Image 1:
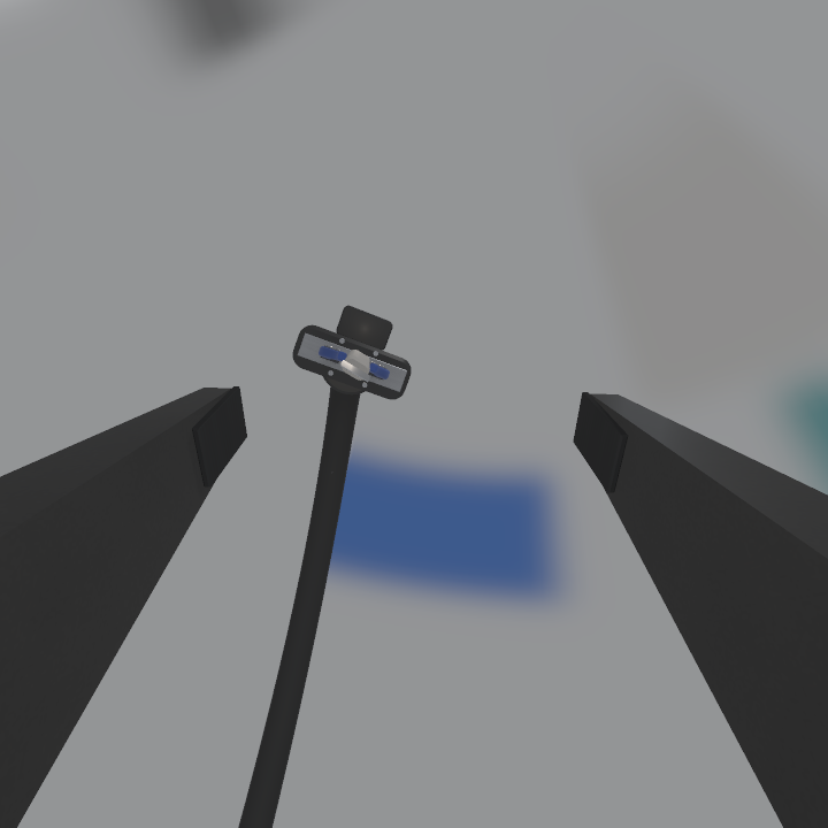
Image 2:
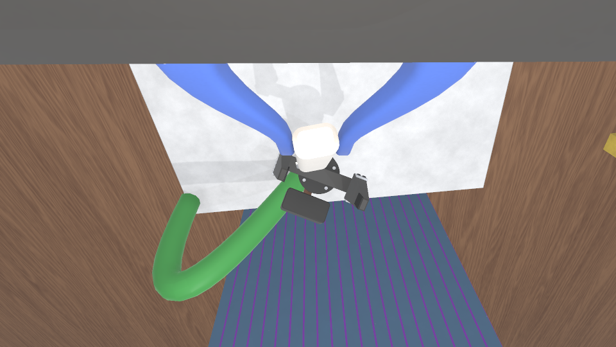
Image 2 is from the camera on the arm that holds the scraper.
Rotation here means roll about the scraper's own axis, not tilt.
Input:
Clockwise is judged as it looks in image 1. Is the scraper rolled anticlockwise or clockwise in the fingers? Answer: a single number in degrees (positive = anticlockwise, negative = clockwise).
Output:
-11
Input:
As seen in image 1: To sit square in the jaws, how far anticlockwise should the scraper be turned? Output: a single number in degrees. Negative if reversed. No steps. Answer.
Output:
11
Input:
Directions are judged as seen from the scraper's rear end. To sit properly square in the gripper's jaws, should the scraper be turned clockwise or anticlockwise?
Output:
Clockwise
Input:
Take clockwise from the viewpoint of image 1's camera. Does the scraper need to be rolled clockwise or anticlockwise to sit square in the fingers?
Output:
Anticlockwise
